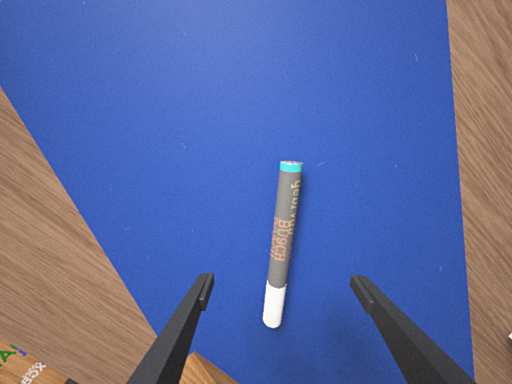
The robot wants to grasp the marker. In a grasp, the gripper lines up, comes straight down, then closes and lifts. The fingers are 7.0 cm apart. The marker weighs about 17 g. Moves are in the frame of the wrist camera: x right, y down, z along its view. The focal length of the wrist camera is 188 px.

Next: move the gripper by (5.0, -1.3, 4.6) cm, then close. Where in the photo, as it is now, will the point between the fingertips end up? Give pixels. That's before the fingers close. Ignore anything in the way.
(339, 233)

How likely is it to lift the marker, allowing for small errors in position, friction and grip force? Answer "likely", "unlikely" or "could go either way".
unlikely

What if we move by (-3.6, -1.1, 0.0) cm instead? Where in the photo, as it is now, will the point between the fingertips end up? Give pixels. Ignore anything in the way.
(212, 256)

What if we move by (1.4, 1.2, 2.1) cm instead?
(298, 282)
